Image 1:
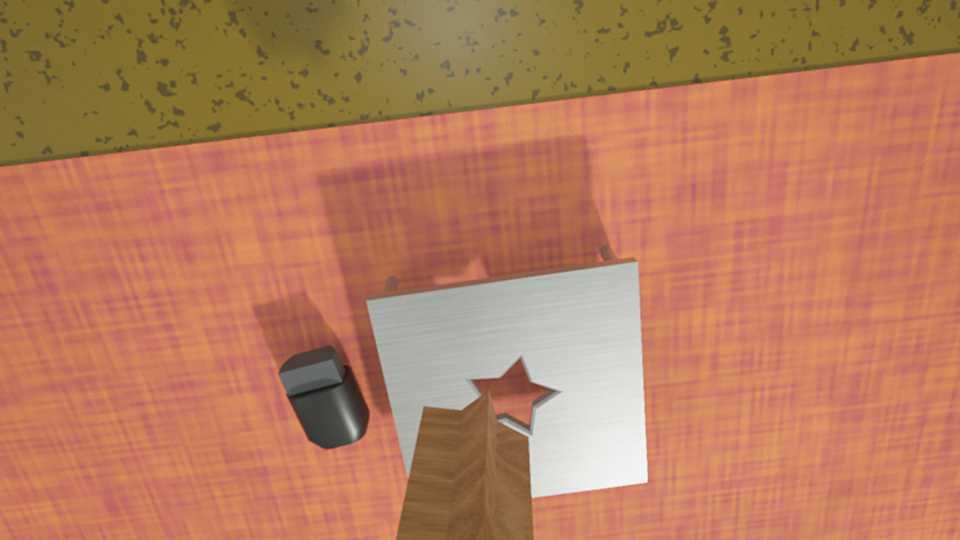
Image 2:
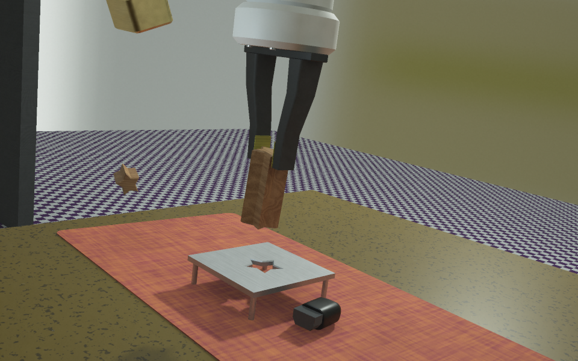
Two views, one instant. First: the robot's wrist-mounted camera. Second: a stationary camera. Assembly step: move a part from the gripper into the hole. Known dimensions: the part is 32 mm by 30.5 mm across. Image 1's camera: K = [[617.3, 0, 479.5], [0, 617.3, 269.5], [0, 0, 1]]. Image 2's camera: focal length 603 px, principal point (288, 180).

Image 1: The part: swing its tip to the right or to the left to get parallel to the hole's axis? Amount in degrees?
Left, 5°

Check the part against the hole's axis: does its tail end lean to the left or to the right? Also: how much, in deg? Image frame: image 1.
Left, 5°

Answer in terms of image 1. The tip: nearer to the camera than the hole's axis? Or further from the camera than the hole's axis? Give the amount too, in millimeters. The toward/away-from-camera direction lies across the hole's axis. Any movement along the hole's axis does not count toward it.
Nearer, 21.3 mm

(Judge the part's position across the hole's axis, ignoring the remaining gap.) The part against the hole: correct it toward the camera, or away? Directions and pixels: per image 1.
away

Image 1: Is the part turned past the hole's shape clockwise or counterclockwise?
clockwise

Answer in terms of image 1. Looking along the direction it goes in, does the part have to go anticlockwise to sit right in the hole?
Yes
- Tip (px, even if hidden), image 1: (471, 432)
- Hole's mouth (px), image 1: (511, 398)
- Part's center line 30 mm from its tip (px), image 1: (464, 510)
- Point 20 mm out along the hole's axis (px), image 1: (516, 432)
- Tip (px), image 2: (259, 223)
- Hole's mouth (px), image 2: (263, 265)
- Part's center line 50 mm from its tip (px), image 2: (269, 167)
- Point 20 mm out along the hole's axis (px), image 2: (265, 244)
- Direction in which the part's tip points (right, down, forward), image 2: [-0.17, 0.95, 0.26]
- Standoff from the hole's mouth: 45.5 mm
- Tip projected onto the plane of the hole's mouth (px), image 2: (253, 273)
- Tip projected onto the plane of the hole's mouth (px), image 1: (468, 353)

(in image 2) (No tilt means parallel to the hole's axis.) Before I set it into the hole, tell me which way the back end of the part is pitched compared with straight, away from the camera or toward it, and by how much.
Toward the camera by 3°

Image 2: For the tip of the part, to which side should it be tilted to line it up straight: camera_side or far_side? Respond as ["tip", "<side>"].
["tip", "camera_side"]
